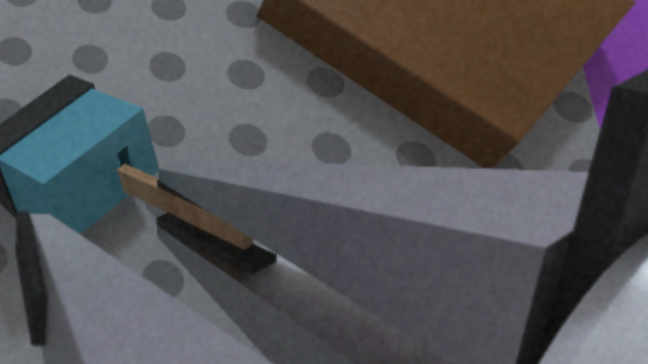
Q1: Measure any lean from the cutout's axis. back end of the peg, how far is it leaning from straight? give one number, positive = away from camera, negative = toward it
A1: -3.8°
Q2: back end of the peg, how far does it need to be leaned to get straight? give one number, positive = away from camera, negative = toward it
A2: +3.8°
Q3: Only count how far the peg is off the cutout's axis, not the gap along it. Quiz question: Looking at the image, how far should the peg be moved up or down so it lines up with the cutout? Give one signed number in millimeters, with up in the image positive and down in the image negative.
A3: +4.5 mm
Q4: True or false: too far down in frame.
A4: True
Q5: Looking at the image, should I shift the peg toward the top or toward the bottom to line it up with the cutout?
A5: Shift it toward the top of the image.
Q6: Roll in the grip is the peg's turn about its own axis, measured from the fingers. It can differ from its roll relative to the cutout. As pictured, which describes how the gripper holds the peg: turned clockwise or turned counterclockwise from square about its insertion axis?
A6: It's held turned counterclockwise from square.
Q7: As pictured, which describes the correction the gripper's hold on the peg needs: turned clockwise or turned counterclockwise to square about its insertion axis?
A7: It needs to be turned clockwise.
